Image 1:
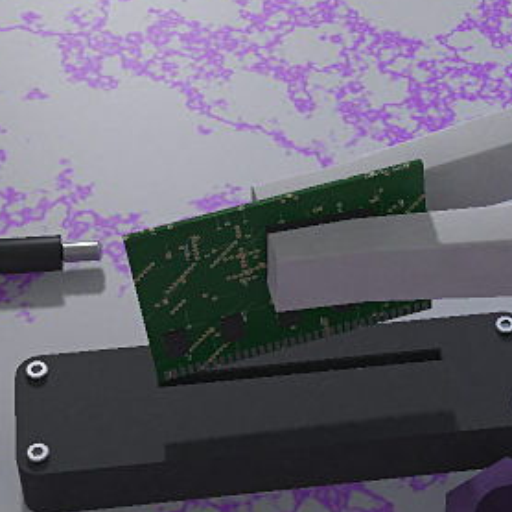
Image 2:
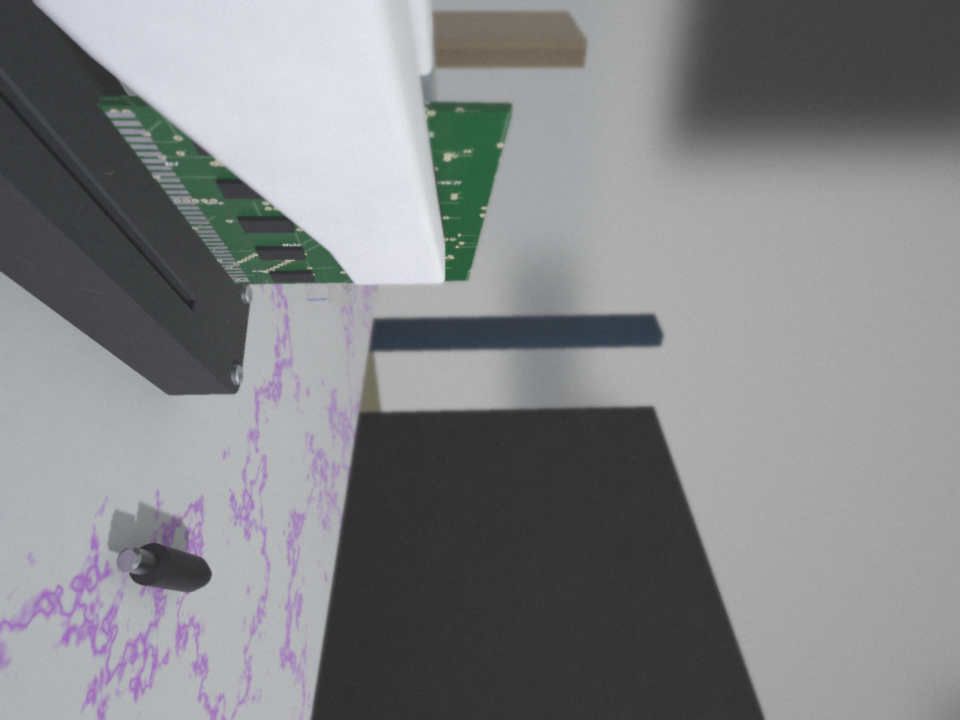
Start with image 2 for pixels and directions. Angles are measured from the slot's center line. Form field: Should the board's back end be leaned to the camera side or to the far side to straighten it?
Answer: The back end should be leaned 5° to the camera side.

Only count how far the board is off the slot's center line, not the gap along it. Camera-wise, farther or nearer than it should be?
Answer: Farther

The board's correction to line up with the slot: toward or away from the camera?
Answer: Toward
